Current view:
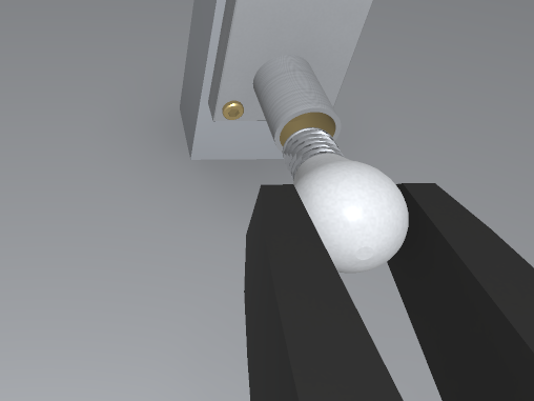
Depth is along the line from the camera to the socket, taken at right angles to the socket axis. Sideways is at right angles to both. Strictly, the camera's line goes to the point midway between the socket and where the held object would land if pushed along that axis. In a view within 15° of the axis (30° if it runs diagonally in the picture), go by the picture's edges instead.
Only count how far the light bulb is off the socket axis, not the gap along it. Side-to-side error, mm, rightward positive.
-1.6 mm
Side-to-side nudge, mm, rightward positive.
1.6 mm
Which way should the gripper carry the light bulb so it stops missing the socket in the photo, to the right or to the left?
It should carry it to the right.
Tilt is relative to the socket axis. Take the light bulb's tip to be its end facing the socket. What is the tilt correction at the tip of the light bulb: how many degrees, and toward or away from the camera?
12° toward the camera
